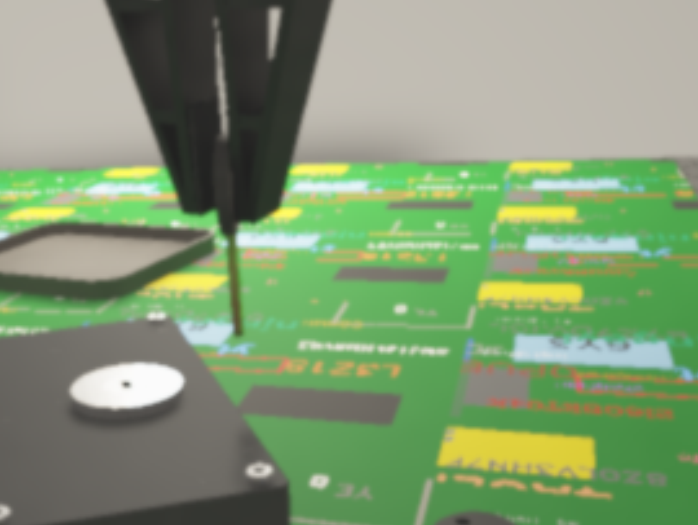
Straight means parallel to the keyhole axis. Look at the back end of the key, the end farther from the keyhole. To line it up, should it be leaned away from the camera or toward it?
Away
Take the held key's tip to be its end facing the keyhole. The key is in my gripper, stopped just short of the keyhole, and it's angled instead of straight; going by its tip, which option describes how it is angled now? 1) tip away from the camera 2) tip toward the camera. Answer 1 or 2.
1
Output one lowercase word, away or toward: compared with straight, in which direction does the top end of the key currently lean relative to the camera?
toward
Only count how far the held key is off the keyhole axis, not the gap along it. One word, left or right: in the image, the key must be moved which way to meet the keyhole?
left
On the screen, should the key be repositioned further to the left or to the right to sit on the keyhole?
It should be repositioned further to the left.
